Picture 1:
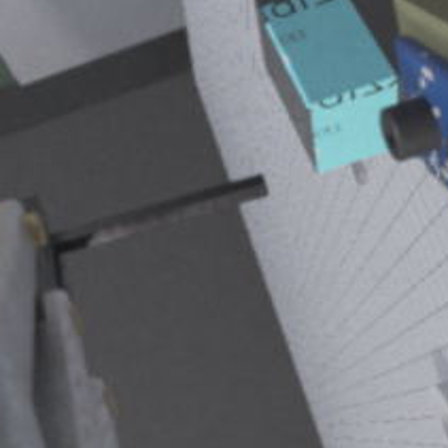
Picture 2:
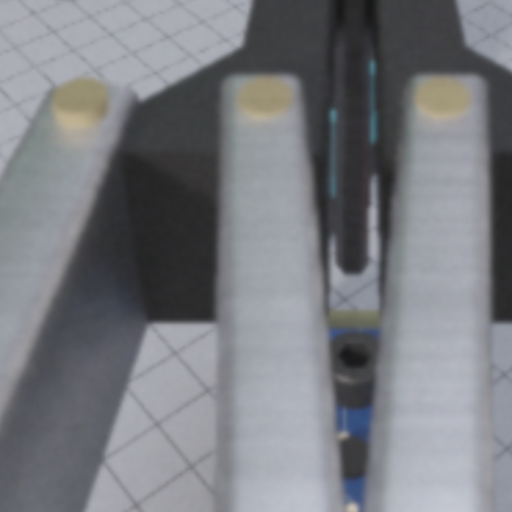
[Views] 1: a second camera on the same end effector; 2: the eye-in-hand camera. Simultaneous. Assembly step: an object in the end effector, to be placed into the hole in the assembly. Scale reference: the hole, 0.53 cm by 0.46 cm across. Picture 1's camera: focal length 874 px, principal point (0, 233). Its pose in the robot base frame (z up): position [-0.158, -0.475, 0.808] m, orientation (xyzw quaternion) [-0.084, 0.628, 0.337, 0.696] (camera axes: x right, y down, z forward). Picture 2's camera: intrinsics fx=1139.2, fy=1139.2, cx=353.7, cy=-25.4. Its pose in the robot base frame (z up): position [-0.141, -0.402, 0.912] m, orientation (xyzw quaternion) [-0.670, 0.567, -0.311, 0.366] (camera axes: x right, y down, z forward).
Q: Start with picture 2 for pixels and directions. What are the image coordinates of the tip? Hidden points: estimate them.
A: (352, 266)

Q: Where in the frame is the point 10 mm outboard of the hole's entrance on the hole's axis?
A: (355, 309)

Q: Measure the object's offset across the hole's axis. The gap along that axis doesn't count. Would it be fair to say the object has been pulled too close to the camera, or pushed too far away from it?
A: pulled

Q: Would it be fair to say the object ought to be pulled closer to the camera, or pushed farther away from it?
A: pushed

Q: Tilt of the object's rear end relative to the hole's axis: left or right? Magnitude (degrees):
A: 0.2° right

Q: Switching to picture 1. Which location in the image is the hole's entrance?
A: (388, 135)

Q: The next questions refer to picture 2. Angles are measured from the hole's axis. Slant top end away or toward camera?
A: toward

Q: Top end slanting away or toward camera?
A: away

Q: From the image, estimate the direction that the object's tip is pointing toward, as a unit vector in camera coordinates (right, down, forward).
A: [-0.01, 0.88, 0.48]

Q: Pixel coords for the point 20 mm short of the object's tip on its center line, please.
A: (353, 150)

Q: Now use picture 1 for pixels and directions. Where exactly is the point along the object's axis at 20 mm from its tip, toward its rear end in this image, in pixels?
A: (152, 216)

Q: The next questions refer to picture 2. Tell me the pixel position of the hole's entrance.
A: (355, 354)

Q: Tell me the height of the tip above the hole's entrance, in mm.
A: 22

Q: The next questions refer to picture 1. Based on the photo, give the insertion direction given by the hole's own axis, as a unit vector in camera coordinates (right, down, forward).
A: [0.93, -0.31, -0.20]

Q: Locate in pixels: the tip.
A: (266, 184)

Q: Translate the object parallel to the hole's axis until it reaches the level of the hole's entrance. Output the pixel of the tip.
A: (394, 143)

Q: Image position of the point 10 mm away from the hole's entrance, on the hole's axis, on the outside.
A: (329, 155)

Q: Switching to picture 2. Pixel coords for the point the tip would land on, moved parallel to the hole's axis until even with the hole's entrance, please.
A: (352, 367)
